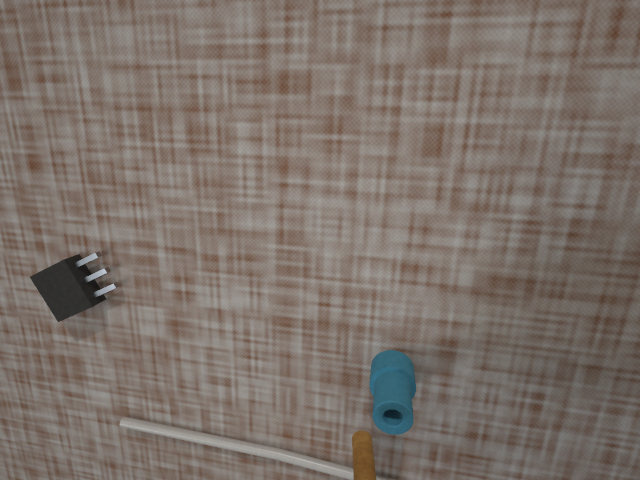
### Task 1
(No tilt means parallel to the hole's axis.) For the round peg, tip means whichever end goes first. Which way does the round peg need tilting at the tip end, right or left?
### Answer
Right

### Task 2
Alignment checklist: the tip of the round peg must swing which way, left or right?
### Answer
right

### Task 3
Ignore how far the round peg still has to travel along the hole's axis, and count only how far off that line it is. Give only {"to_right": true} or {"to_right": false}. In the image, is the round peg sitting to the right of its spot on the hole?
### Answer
{"to_right": false}

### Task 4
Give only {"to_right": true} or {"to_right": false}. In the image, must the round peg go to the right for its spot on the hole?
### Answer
{"to_right": true}
